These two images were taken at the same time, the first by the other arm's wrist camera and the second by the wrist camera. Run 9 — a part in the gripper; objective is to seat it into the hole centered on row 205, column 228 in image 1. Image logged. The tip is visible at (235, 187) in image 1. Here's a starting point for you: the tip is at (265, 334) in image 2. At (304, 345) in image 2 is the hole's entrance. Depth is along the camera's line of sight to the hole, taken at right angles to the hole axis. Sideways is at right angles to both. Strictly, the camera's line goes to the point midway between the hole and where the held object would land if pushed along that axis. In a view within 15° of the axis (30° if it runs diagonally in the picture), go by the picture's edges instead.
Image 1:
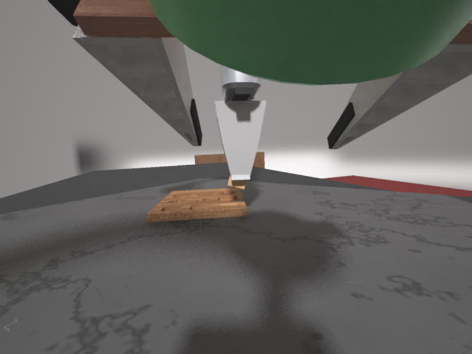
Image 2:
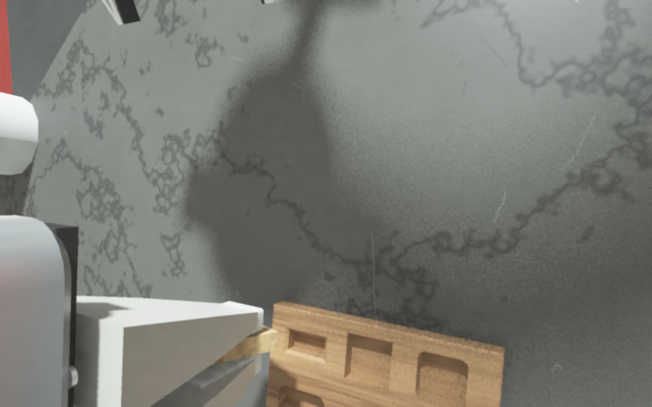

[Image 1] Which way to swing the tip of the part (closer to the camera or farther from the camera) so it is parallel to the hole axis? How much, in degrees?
1° closer
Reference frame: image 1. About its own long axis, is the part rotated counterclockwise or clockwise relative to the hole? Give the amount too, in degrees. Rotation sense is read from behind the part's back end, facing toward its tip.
1° counterclockwise
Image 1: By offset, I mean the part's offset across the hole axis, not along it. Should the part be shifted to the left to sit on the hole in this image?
Yes
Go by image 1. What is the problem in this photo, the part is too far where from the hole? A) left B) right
B
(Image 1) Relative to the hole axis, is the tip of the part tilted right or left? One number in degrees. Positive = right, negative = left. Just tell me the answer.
-17
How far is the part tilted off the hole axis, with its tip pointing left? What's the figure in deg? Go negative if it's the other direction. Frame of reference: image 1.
+17
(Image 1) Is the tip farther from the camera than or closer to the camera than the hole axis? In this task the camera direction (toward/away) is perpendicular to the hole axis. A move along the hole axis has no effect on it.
Closer
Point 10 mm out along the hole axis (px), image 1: (227, 196)
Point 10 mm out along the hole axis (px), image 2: (294, 351)
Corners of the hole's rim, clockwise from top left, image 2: (287, 330), (324, 339), (322, 360), (286, 350)
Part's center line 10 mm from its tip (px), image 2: (247, 338)
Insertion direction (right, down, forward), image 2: [0.44, 0.03, 0.90]
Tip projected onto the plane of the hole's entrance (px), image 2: (291, 323)
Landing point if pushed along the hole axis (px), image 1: (236, 206)
